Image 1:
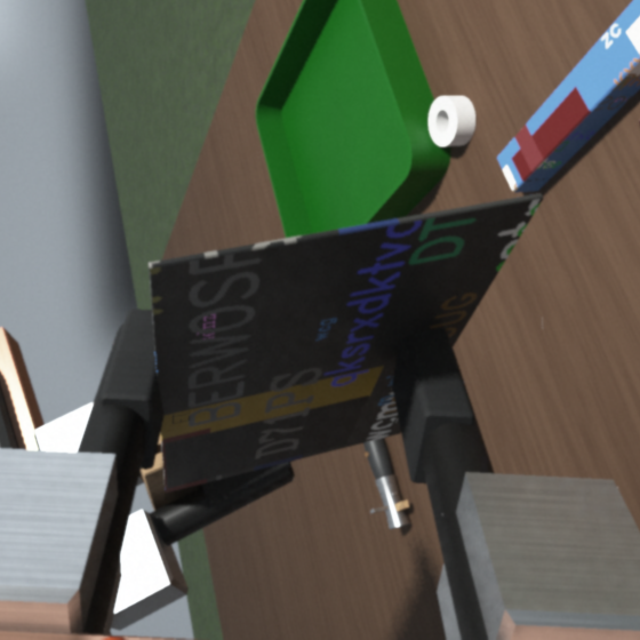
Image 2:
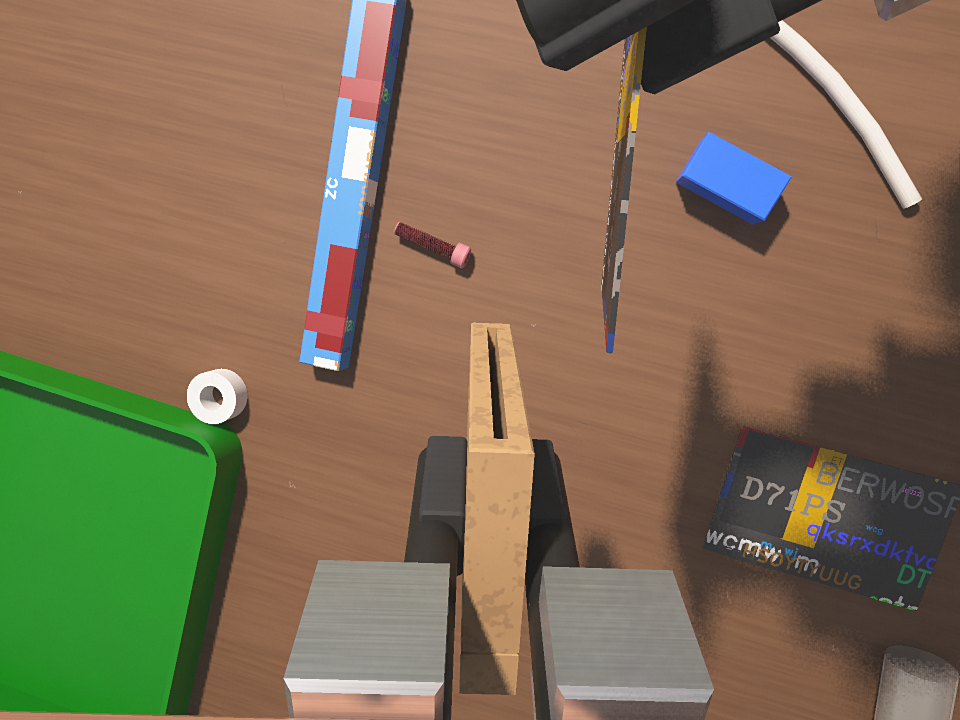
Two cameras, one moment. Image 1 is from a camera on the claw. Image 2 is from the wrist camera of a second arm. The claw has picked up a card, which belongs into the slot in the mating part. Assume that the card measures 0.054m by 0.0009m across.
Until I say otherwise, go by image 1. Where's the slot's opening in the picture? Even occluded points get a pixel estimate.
x=257, y=405
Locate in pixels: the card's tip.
x=286, y=460
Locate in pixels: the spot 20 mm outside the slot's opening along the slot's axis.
x=260, y=371
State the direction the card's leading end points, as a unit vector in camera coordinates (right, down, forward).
[-0.09, 0.60, 0.80]
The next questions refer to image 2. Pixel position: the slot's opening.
x=495, y=370
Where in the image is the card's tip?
x=605, y=312
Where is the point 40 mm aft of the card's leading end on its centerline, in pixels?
x=630, y=63
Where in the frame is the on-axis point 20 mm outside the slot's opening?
x=500, y=262
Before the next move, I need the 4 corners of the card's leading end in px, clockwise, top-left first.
x=601, y=287, x=605, y=287, x=612, y=351, x=605, y=350
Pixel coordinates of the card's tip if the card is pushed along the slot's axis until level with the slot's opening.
x=598, y=378
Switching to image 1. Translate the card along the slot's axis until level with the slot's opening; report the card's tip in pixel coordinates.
x=283, y=477
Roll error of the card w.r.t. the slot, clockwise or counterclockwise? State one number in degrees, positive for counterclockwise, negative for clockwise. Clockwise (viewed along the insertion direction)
-10
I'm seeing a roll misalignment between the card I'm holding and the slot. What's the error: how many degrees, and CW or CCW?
10° CW
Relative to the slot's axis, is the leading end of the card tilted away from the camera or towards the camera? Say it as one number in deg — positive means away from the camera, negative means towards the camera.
-2
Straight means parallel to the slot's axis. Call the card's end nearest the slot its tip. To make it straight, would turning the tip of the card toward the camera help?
No
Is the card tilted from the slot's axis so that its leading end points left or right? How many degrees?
left, 3°
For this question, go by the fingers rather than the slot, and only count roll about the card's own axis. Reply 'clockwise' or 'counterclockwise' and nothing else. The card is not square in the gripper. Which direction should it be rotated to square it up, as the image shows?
clockwise
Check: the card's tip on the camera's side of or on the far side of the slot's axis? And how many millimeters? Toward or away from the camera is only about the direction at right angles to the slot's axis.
camera's side, 16.8 mm
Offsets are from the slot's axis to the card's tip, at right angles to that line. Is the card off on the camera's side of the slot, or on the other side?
the camera's side
